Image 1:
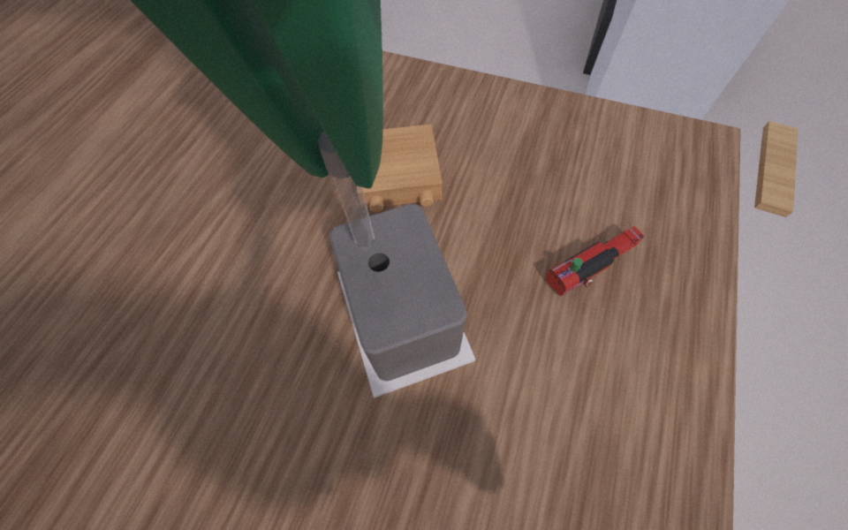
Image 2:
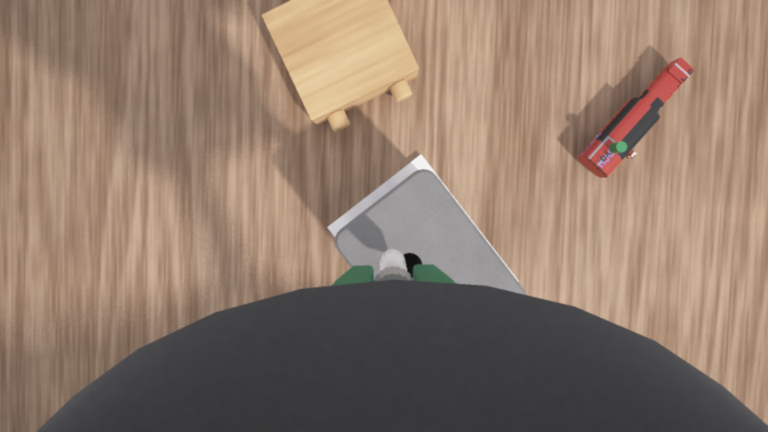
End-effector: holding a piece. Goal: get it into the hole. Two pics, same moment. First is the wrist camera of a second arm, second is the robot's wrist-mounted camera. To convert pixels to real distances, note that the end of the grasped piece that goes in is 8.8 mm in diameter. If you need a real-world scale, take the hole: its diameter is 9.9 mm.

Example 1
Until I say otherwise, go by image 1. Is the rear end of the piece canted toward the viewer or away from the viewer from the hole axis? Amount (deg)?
Toward, 1°
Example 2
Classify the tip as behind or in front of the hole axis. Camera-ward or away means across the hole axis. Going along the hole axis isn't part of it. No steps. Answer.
Behind
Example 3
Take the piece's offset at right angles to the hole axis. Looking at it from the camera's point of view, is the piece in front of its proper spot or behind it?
behind
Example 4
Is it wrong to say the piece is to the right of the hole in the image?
Yes
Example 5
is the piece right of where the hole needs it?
no
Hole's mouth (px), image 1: [378, 262]
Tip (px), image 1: [367, 247]
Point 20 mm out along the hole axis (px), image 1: [372, 239]
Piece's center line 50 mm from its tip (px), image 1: [345, 175]
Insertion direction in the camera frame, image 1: [0.02, 0.46, 0.89]
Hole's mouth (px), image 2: [409, 265]
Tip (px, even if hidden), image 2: [392, 258]
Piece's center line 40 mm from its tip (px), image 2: [393, 276]
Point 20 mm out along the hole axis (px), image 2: [411, 274]
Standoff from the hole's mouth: 4.5 mm
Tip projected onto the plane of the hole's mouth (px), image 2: [392, 256]
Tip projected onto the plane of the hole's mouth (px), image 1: [368, 252]
